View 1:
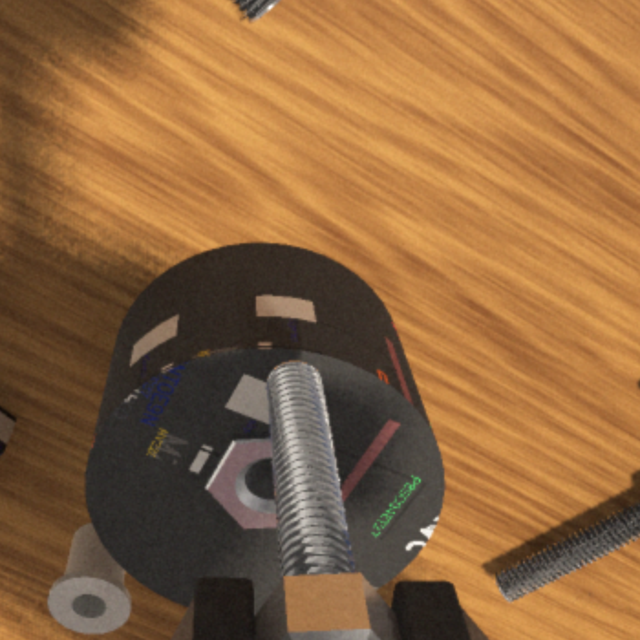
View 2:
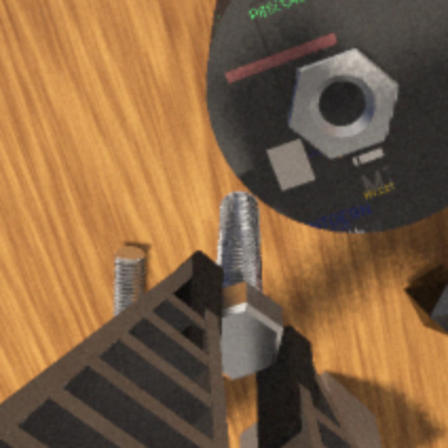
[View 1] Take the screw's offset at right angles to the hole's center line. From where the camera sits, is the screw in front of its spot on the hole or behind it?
in front
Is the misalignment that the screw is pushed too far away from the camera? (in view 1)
No
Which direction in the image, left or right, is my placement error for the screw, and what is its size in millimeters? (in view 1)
Right, 4.8 mm
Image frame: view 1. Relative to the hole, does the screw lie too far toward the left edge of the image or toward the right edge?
It lies too far toward the right edge.
